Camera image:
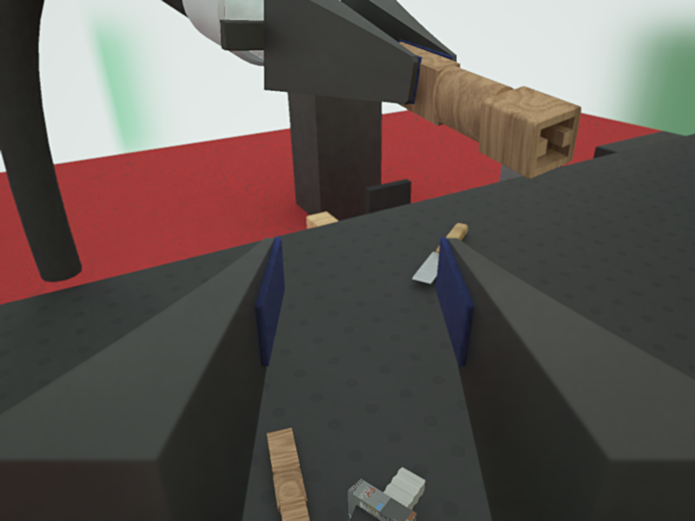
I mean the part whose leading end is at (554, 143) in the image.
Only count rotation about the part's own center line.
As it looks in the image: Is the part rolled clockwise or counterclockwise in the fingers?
counterclockwise
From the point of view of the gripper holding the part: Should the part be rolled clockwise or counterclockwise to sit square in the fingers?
counterclockwise
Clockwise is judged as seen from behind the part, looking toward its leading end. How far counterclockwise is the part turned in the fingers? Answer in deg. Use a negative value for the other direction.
-14
